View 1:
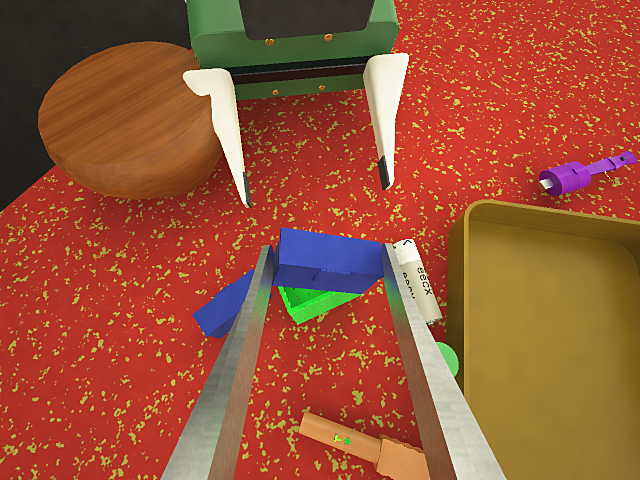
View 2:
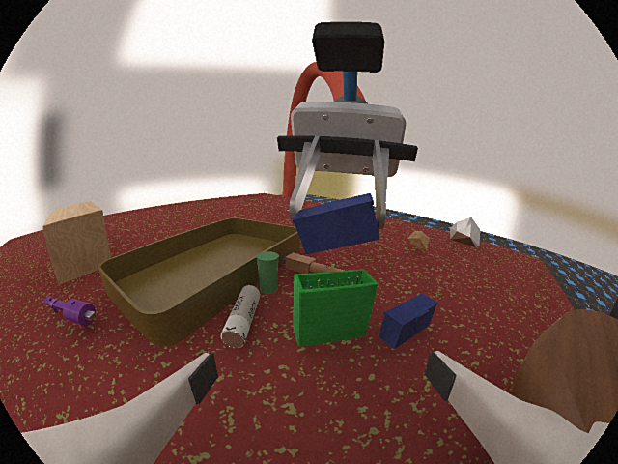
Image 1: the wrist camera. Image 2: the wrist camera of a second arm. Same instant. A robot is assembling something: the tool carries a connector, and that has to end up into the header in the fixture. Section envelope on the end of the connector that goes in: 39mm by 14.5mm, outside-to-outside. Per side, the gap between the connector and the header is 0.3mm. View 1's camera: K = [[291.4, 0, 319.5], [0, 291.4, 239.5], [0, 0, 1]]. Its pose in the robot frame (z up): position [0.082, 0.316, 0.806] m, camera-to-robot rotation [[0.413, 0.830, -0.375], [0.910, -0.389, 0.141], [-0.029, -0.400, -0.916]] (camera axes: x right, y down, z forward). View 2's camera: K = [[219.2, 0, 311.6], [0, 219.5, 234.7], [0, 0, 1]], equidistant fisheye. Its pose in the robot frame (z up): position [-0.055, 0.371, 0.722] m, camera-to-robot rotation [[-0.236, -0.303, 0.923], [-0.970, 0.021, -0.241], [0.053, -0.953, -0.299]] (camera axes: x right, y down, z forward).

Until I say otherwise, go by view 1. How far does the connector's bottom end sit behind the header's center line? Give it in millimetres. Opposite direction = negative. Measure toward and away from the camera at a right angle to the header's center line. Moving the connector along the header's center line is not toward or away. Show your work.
View 1: bottom at (318, 274), header at (322, 277)
View 2: bottom at (342, 241), header at (335, 279)
Let g be the gap along the axis, d the offset away from view 1's camera, and s the offset to the right in view 1
s ≈ -1.7 mm
In view 1 it looks 1.6 mm out along the axis: 0.28 g + 0.96 d + 0.02 s = 1.6
In view 2 it looks 20.5 mm out along the axis: 0.88 g - 0.47 d - 0.03 s = 20.5
Solving: g = 20.9 mm, d = -4.4 mm
So: -4.4

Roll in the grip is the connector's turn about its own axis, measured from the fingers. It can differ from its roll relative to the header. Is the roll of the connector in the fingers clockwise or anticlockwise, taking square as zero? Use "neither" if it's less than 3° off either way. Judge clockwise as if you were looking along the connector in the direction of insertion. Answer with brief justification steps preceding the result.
Across its bottom, its midline runs from (272, 269) to (359, 279)
Square in the fingers, that would run from (272, 268) to (360, 280)
So it's rolled about 1° anticlockwise
So: neither

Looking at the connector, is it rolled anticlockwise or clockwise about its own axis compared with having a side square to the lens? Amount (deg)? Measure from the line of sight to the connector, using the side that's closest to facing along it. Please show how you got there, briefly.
Across its bottom, its midline runs from (272, 269) to (359, 279)
Square to the camera, that would run from (281, 247) to (355, 301)
So it's rolled about 33° anticlockwise
So: anticlockwise, 33°

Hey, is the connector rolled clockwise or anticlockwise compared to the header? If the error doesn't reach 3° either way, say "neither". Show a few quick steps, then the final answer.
Across its bottom, its midline runs from (272, 269) to (359, 279)
Matched to the header, that would run from (275, 287) to (354, 262)
So it's rolled about 24° clockwise
So: clockwise

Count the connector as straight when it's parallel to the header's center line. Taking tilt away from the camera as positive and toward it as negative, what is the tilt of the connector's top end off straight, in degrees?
+7°

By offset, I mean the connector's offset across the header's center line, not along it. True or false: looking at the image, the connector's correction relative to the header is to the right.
True

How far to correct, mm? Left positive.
-1.7 mm

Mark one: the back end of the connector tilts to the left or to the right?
right

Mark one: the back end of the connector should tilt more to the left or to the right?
left
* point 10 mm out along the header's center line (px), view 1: (321, 271)
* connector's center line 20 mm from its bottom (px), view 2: (332, 206)
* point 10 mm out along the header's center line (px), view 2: (337, 262)
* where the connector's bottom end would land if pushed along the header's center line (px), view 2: (338, 275)
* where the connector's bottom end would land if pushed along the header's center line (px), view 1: (319, 286)
